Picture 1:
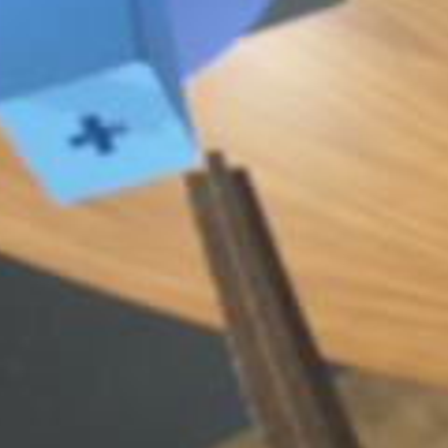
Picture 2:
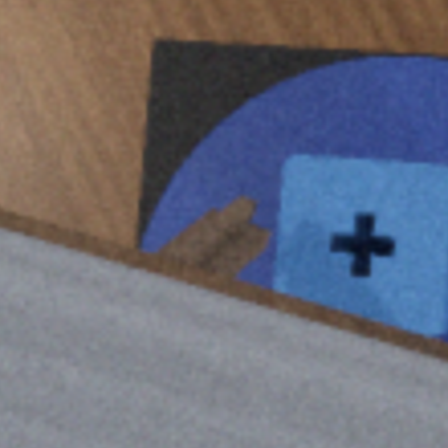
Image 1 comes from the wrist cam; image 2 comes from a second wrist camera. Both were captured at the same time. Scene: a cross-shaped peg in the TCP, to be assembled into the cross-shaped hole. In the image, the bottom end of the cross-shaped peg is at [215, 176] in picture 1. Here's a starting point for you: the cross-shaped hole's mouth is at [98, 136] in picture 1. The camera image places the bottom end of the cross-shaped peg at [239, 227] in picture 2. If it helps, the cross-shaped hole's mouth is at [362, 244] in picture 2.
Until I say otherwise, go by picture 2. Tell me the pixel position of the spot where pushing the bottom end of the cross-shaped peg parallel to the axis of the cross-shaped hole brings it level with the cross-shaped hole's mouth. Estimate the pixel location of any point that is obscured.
[253, 232]
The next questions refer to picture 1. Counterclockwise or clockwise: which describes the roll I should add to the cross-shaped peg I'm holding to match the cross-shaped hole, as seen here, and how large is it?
Counterclockwise, 18°.
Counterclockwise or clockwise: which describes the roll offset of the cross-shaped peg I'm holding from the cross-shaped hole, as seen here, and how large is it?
Clockwise, 18°.
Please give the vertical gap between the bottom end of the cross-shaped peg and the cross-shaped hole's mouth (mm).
12
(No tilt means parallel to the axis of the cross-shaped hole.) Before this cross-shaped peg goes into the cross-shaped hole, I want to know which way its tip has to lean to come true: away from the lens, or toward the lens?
Toward the lens
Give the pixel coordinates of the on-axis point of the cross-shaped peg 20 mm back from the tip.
[248, 274]
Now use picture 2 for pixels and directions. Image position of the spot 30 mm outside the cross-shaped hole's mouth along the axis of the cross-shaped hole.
[340, 232]
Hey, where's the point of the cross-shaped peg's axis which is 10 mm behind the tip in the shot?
[216, 247]
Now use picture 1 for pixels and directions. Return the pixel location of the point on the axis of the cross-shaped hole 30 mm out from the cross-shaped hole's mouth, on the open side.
[127, 330]
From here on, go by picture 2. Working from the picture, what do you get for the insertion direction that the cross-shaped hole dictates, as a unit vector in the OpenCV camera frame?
[0.19, 0.02, 0.98]
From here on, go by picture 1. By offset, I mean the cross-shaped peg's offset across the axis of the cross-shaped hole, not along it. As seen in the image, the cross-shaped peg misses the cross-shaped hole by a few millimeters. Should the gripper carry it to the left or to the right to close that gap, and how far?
To the left, 13 mm
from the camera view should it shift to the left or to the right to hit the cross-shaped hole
to the left
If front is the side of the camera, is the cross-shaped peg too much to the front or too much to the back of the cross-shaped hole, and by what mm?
Too much to the front, 3 mm.
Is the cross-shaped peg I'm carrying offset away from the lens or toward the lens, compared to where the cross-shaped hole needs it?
It's offset toward the lens.
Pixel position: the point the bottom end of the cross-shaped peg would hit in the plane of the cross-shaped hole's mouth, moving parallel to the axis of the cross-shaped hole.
[199, 108]
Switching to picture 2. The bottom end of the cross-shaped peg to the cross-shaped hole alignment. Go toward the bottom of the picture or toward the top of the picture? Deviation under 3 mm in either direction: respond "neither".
neither
